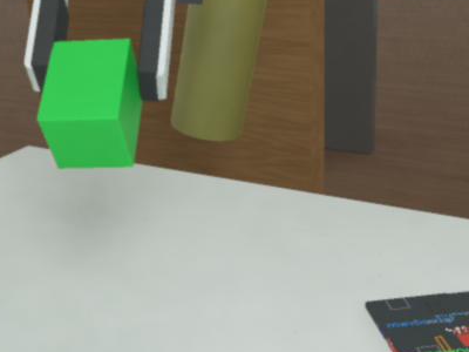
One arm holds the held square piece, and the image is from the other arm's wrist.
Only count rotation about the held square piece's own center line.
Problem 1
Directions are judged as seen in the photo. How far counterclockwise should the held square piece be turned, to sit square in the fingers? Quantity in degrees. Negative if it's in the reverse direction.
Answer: -8.2
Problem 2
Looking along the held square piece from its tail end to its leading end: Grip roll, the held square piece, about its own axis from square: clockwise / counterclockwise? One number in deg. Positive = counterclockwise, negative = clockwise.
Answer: -8.2
